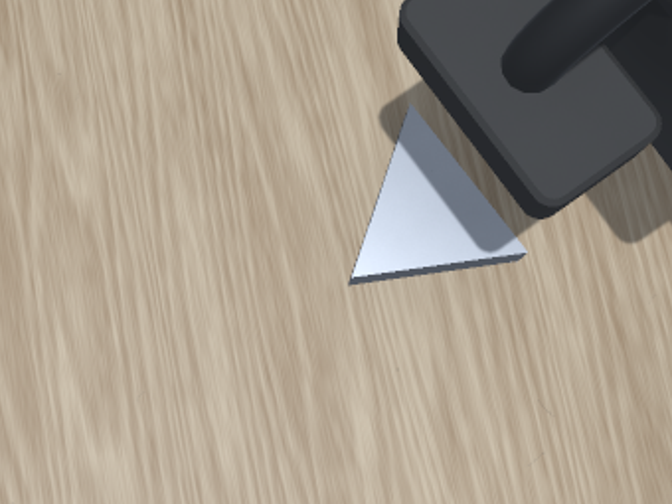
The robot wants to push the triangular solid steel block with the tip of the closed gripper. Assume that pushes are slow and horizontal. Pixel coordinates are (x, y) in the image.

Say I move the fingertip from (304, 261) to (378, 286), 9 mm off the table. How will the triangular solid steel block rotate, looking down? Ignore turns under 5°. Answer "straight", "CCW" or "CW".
CCW
